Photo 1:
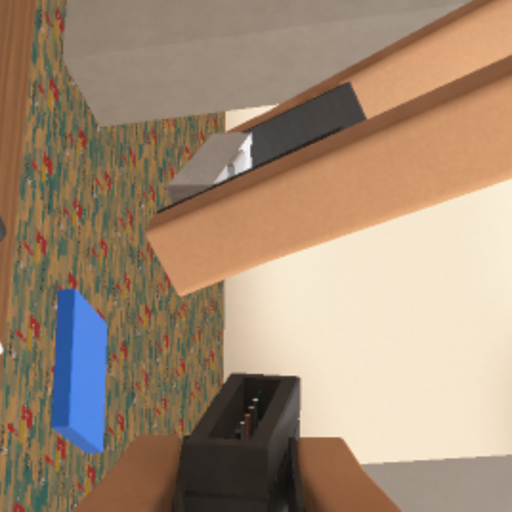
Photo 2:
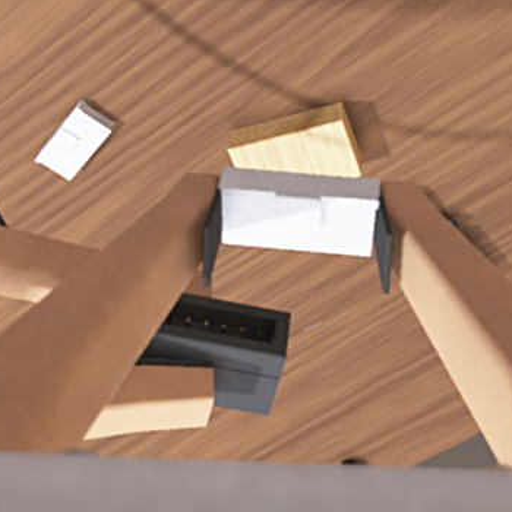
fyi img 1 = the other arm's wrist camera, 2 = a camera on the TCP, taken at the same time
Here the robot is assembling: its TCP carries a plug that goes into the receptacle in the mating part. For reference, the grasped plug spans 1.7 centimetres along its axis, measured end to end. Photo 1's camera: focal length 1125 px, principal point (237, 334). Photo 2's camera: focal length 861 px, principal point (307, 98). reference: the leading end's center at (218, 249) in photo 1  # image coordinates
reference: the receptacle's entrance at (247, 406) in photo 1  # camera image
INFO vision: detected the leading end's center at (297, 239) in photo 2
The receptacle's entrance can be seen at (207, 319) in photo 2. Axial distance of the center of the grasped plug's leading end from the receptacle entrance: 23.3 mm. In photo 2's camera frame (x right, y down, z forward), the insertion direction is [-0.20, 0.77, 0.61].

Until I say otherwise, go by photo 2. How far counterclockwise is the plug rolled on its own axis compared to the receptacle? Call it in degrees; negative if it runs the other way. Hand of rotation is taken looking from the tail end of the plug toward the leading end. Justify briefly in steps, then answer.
Across its leading end, its midline runs from (226, 232) to (370, 245)
Matched to the receptacle, that would run from (225, 234) to (370, 244)
So it's rolled about 1° clockwise
So: -1
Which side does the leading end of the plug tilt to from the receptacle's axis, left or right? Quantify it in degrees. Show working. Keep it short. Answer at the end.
Leading end at (297, 239)
10 mm back along its center line: (299, 206)
If it were straight, that would be at (306, 208)
The difference has a component of 7.8 px left
At about 4.61 px/mm, that's 7.8 / 4.61 = 1.7 mm
Its tail end leans asin(1.7 / 10) = 10° that way, so its leading end points right
So: 10 degrees right
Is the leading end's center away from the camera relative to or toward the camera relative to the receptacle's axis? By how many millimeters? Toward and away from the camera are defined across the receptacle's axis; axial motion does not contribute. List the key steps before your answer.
Photo 2: leading end at (297, 239), receptacle at (207, 319)
Photo 1: leading end at (218, 249), receptacle at (247, 406)
Let g be the gap along the axis, d the offset away from photo 2's camera, and s the offset to the right in photo 2
s ≈ 15.7 mm
In photo 2 it looks 20.5 mm out along the axis: 0.6 g + 0.8 d - 0.05 s = 20.5
In photo 1 it looks 27.6 mm out along the axis: 0.95 g + 0.07 d + 0.3 s = 27.6
Solving: g = 23.4 mm, d = 9.0 mm
So: 9.0 mm away
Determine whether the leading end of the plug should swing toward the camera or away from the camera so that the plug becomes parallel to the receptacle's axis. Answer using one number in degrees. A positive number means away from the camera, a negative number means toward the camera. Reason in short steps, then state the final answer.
If it were straight, the plug would be seen about 43° from end-on
It's seen about 45° from end-on
Its tail end leans 45 - 43 = 2° away from the camera, so its leading end points toward the camera
So: 2
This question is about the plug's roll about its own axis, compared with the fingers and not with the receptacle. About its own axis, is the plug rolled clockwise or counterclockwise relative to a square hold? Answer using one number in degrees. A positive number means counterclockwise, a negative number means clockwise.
-4
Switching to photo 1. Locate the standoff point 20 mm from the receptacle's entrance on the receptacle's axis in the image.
(248, 288)
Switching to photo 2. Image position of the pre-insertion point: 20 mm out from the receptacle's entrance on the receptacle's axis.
(218, 262)
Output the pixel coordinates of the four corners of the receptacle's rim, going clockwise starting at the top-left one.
(140, 294), (277, 319), (274, 344), (133, 318)
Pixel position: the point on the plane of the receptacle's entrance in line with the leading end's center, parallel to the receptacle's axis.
(279, 304)
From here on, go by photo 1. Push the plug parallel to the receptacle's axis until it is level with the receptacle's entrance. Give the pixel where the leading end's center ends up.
(218, 376)
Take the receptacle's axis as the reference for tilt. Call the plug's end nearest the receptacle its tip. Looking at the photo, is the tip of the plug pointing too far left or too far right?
It's pointing too far right.
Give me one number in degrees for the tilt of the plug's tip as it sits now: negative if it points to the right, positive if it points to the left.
-4°
